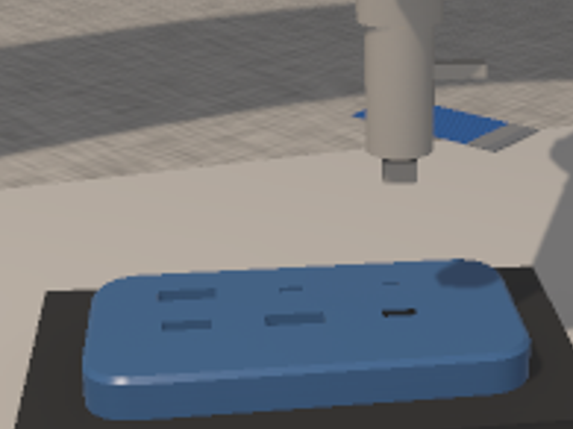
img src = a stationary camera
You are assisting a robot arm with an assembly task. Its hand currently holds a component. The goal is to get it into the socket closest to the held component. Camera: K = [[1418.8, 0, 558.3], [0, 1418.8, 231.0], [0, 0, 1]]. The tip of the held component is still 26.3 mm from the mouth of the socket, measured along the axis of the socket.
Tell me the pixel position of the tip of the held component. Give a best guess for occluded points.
(399, 181)

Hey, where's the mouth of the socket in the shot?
(399, 312)

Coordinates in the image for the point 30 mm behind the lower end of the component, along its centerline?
(400, 17)

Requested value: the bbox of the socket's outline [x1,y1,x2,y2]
[381, 308, 417, 316]

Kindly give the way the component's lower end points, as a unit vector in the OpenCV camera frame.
[-0.05, 0.92, 0.38]

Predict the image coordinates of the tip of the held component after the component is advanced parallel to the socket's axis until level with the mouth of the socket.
(399, 312)

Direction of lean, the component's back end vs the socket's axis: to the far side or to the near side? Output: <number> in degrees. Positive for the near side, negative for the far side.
0

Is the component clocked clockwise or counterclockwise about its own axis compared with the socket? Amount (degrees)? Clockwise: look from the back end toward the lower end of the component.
Can't tell exactly from this view: probably between 10° clockwise and 31° counterclockwise. A closer look or another angle would help.

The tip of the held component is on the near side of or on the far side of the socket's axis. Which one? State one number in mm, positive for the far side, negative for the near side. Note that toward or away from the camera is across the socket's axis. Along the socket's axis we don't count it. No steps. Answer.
0.0
